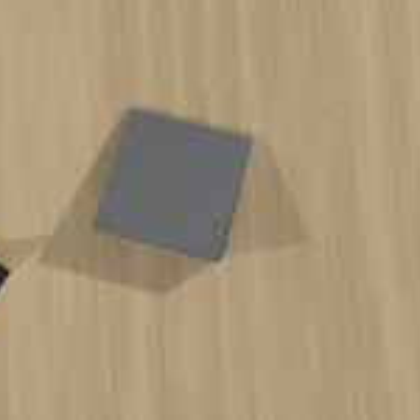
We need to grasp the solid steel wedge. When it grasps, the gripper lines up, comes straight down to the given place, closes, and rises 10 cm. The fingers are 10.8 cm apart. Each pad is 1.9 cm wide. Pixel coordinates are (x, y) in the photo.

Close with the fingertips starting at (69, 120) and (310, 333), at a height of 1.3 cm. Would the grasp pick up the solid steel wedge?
No
